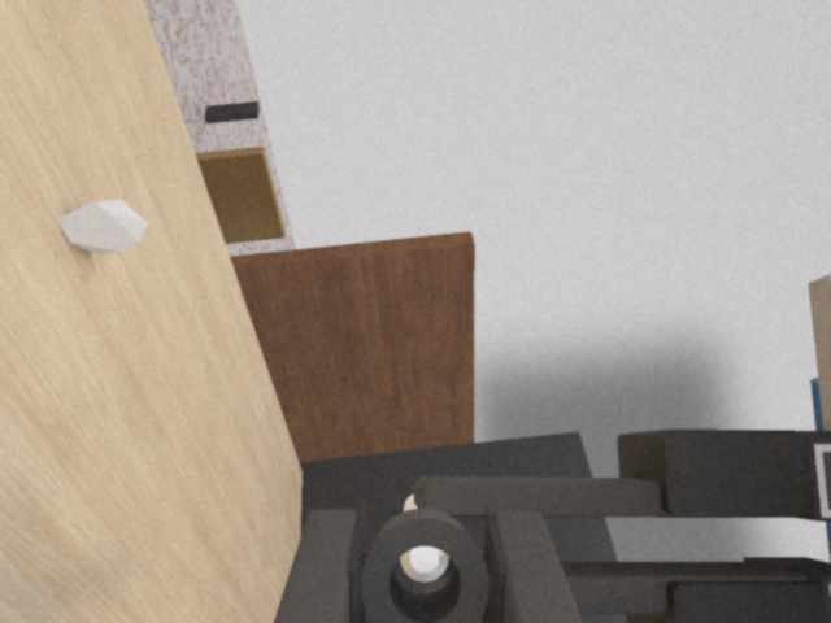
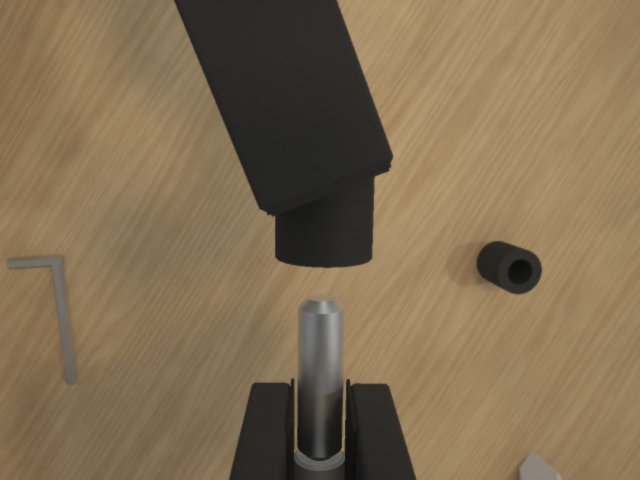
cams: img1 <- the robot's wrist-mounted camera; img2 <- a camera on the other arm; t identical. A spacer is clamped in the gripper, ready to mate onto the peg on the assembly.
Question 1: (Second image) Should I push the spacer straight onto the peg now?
Yes. It's lined up and straight, so push it straight on.
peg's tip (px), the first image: (424, 557)
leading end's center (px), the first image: (422, 562)
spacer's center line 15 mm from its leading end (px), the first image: (424, 577)
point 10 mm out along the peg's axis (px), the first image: (425, 565)
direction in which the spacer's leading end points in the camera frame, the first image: [-0.01, 0.20, 0.98]
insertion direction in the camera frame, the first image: [0.00, 0.20, 0.98]
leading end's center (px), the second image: (323, 257)
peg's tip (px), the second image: (321, 297)
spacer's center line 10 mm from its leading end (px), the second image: (324, 206)
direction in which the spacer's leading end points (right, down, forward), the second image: [-0.01, 0.99, 0.16]
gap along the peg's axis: 7.9 mm
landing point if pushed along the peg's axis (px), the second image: (322, 297)
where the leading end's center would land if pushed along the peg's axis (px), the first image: (422, 556)
